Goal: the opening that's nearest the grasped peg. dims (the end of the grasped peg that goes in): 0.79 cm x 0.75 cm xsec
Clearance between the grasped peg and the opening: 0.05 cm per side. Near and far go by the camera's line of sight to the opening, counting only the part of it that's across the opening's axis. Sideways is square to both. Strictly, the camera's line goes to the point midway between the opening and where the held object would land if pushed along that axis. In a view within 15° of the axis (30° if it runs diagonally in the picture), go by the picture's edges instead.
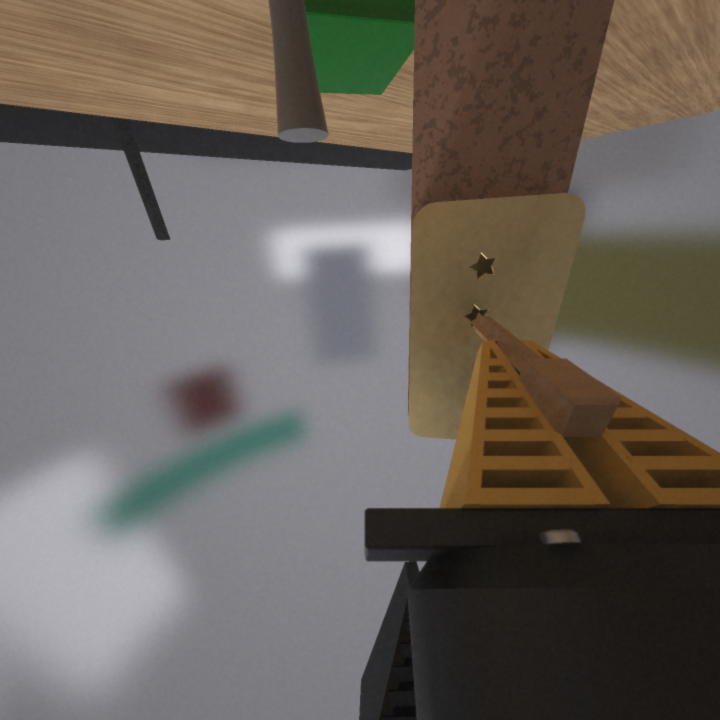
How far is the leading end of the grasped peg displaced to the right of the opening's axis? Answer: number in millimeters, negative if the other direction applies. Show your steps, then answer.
Tip at [479, 321], opening at [476, 316]
Gap along the axis ≈ 6.6 mm
Pushed straight in, it lands at [476, 316]
Its miss has a component of 0.5 px to the left
Scale that way ≈ 2.56 px/mm
Offset = 0.5 / 2.56 = 0.2 mm
=> -0.2

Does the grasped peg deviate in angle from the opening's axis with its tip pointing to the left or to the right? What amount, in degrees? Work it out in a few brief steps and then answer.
Tip at [479, 321]
50 mm back along its center line: [556, 391]
If it were straight, that would be at [520, 390]
The difference has a component of 30.8 px to the right
At about 4.65 px/mm, that's 30.8 / 4.65 = 6.6 mm
Its back end leans asin(6.6 / 50) = 8° that way, so its tip points to the left
=> 8° left

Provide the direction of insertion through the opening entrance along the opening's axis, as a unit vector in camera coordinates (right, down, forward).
[0.16, -0.46, 0.87]

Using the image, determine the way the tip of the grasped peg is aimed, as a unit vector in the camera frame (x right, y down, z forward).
[0.00, -0.46, 0.89]
